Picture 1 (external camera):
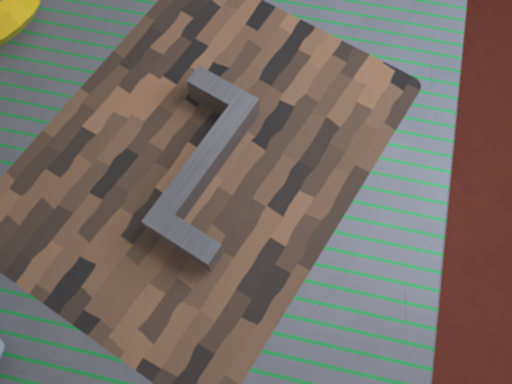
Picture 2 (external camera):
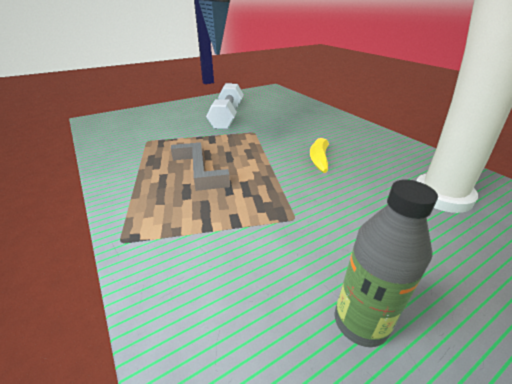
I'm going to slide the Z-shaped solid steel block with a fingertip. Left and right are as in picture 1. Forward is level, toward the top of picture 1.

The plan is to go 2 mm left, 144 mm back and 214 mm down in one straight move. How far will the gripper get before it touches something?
About 250 mm
